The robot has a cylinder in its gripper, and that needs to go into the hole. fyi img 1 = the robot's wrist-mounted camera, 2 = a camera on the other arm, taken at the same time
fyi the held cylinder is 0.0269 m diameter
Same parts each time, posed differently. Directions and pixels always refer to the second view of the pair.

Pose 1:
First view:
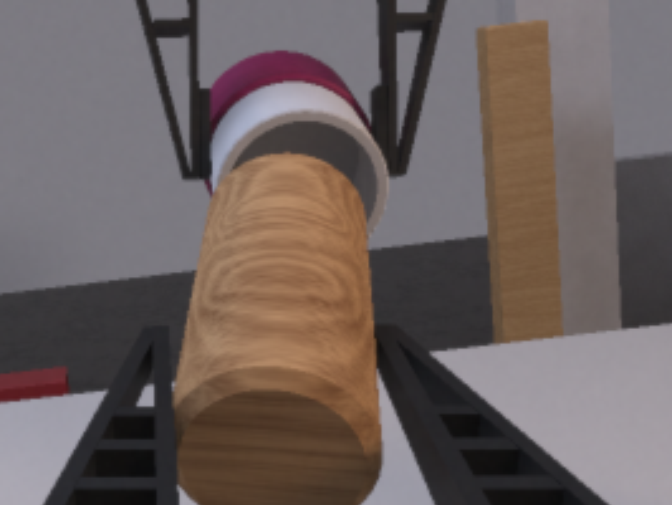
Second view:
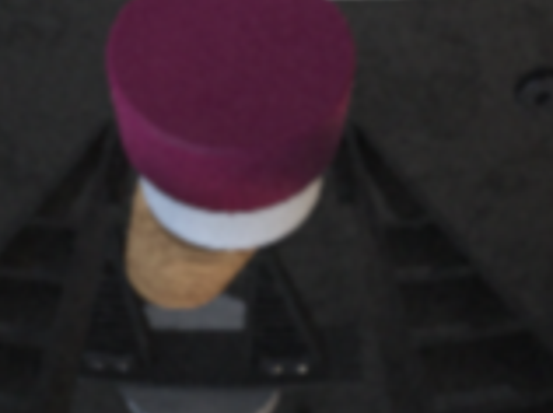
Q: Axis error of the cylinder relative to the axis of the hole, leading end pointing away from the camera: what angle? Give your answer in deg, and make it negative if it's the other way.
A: -7

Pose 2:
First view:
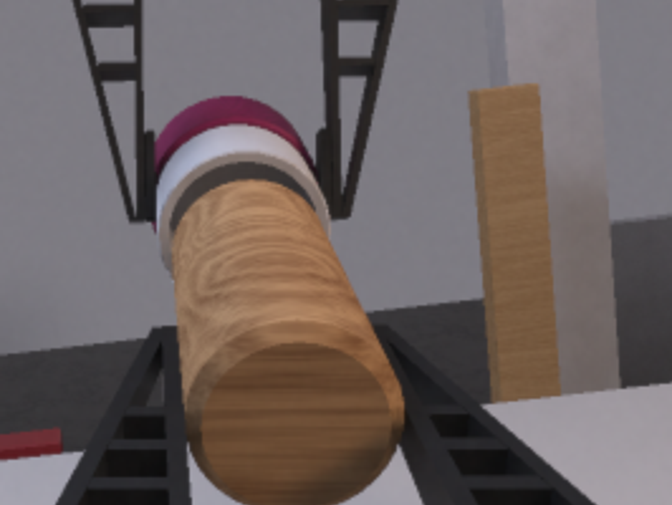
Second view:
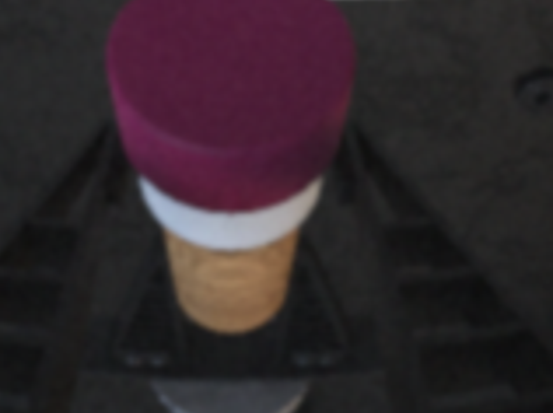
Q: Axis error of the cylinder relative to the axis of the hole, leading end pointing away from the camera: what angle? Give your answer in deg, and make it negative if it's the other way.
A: 0
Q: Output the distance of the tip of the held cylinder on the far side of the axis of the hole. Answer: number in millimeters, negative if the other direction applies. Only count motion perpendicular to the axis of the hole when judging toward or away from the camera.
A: 0.0

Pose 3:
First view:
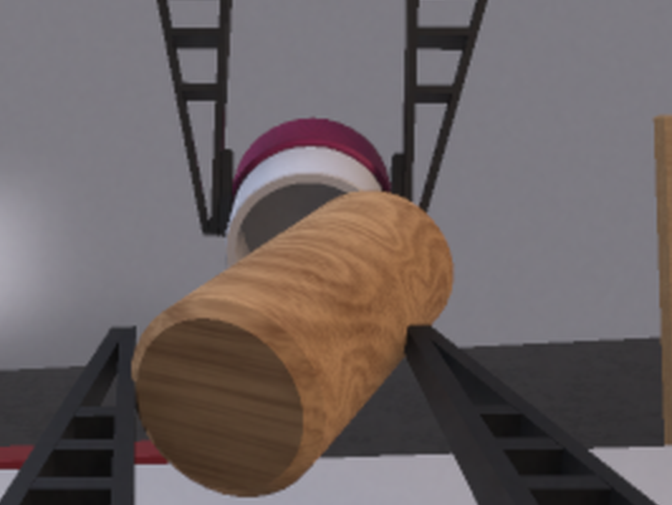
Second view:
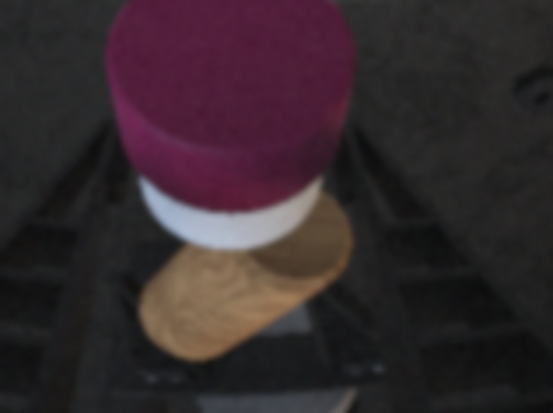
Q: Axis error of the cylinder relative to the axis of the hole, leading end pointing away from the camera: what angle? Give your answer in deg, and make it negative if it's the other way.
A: 4
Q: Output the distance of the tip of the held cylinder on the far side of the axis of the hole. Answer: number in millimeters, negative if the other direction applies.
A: -3.5

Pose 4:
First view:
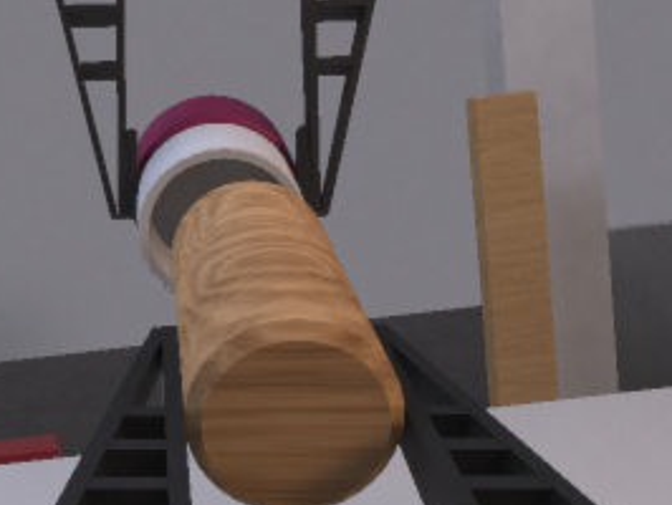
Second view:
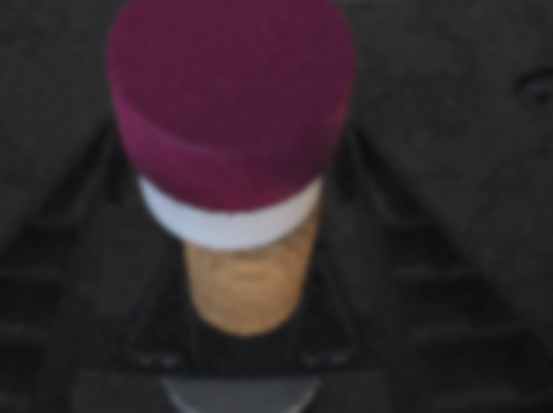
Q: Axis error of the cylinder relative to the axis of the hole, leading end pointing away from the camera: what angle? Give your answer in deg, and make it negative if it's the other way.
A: 0
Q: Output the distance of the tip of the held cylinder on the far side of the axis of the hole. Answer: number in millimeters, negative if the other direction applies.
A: 0.3

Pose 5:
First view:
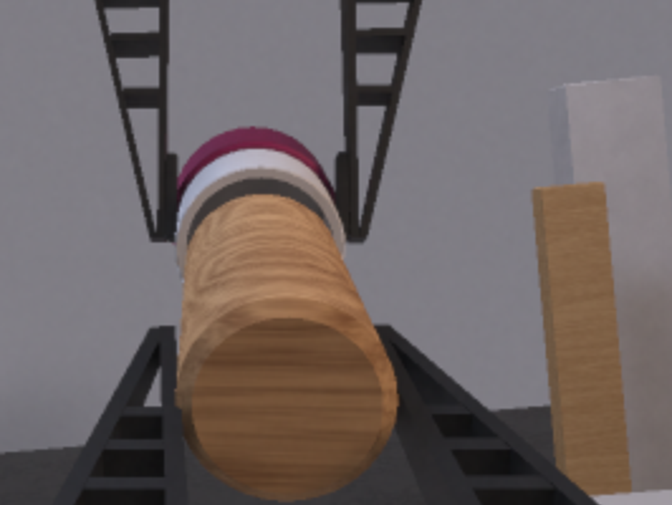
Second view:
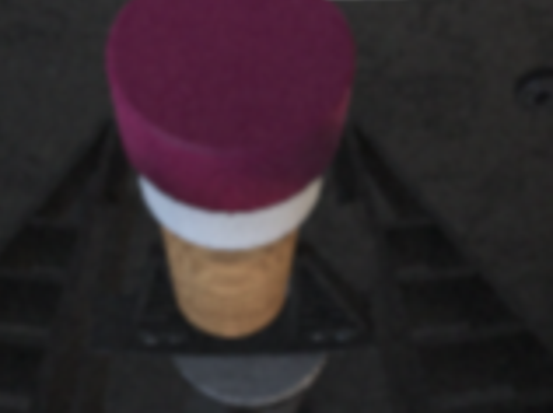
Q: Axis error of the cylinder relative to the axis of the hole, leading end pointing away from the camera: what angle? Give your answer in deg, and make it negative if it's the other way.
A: 0
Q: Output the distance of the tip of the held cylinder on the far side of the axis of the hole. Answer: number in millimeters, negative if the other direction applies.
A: -0.1
